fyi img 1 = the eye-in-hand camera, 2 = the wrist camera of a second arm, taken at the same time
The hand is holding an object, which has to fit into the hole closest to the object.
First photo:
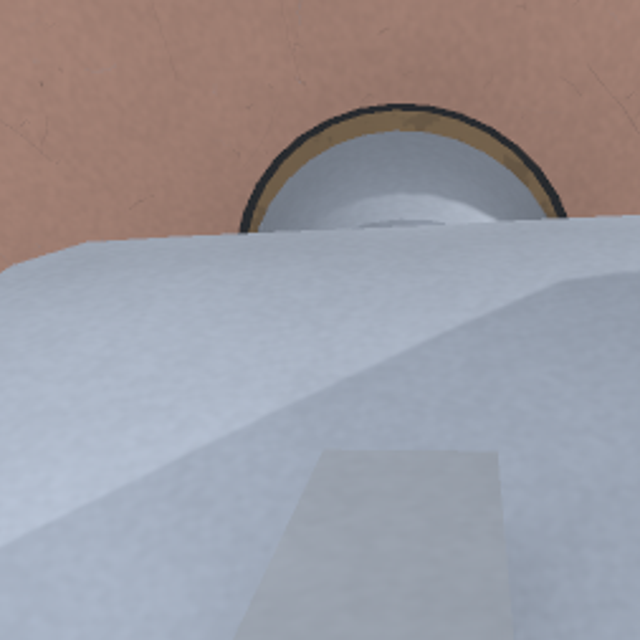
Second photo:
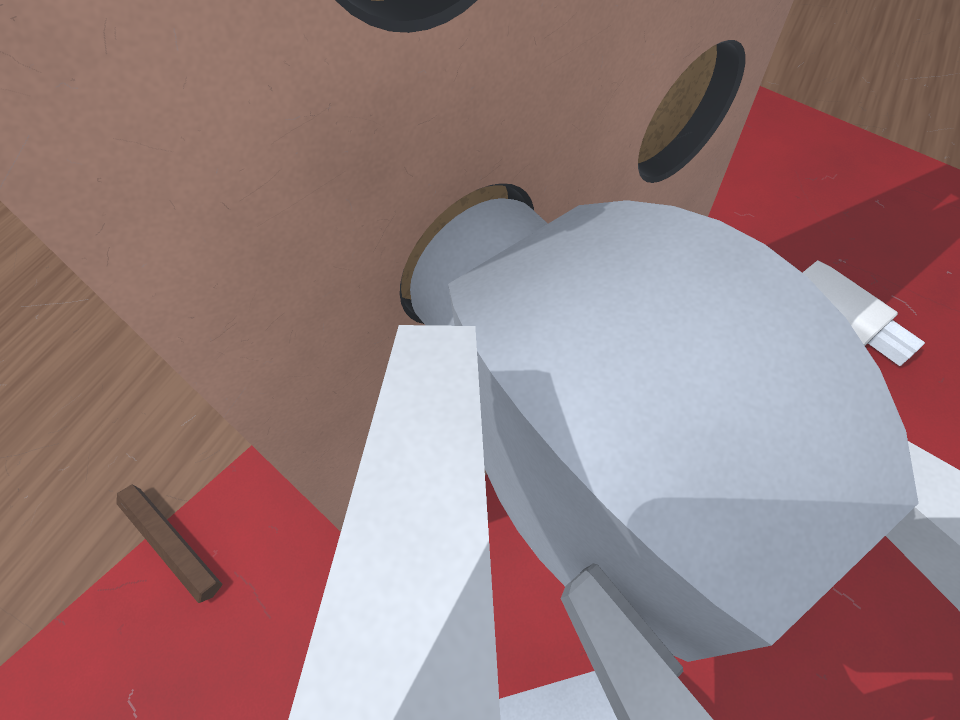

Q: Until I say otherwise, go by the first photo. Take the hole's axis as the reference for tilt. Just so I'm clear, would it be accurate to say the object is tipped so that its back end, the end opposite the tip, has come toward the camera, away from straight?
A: Yes
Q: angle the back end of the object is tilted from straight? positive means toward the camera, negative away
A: +2°
